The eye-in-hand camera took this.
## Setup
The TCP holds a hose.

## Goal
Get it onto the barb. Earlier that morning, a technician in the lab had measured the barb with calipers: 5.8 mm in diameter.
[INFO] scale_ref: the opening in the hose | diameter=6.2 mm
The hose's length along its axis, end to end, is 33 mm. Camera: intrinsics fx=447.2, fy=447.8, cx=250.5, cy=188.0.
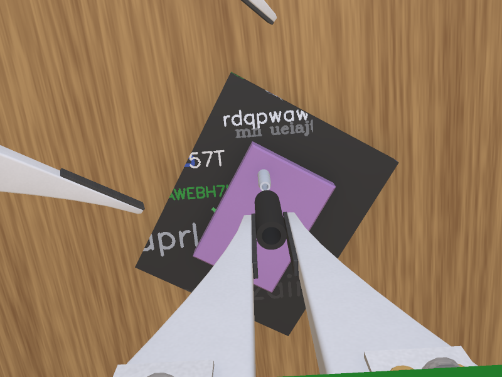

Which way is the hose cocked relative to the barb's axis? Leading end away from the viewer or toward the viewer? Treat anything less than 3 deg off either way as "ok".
ok
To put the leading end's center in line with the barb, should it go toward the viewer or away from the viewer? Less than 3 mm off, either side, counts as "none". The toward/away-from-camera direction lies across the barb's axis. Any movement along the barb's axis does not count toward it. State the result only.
none
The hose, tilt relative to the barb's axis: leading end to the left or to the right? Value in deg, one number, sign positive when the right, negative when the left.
-0.1
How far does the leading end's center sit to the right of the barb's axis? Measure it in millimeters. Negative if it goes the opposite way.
0.0
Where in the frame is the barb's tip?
(265, 186)
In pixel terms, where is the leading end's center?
(267, 201)
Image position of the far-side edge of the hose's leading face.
(268, 213)
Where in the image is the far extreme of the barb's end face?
(265, 191)
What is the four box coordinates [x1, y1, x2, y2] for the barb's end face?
[259, 181, 270, 191]
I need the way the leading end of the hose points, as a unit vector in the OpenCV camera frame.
[-0.01, -0.30, 0.95]
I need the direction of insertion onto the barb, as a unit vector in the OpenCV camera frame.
[-0.01, -0.30, 0.95]
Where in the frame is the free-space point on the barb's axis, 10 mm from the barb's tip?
(266, 194)
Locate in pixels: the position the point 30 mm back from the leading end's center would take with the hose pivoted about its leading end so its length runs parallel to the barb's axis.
(270, 232)
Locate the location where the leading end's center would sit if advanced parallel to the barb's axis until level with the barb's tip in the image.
(265, 187)
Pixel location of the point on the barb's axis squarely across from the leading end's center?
(266, 201)
